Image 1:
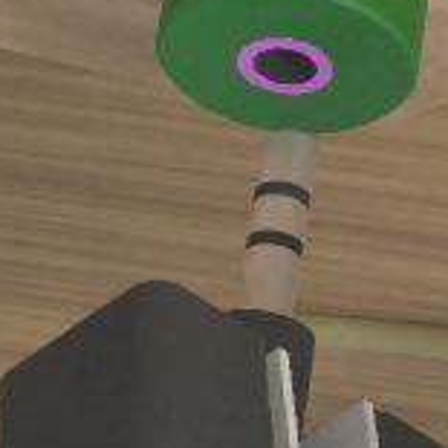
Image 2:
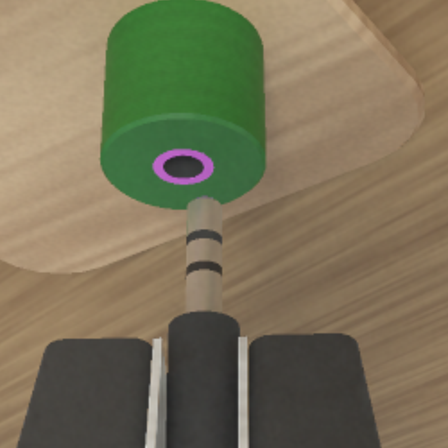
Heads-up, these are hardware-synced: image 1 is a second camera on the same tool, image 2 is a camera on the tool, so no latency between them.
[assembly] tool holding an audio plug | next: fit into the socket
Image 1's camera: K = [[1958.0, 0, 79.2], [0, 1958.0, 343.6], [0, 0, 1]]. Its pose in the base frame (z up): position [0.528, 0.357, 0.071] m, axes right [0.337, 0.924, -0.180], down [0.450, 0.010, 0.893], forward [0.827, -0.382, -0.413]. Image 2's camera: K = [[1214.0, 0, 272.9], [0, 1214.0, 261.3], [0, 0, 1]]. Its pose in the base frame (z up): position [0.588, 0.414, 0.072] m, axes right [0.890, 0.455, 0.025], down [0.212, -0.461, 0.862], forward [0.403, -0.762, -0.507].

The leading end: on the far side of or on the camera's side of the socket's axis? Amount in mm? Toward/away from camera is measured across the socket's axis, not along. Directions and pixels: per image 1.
2 mm to the far side
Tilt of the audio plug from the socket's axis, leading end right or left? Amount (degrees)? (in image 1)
0 deg
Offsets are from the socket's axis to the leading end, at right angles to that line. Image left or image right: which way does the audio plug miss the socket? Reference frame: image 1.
Image right
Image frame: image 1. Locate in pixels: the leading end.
[291, 138]
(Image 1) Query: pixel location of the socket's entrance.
[284, 66]
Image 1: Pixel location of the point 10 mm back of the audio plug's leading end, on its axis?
[269, 276]
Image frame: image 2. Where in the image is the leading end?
[204, 203]
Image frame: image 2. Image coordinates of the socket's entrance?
[183, 166]
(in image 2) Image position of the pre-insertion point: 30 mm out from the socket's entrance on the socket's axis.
[179, 445]
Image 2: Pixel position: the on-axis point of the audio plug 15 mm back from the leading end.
[203, 337]
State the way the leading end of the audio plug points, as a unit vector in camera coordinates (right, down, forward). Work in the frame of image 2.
[-0.02, -0.86, 0.51]
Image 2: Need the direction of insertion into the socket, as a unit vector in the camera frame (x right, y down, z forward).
[-0.02, -0.86, 0.51]
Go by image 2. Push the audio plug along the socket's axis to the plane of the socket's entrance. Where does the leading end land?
[204, 169]
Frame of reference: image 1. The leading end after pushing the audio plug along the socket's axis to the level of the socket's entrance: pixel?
[300, 84]
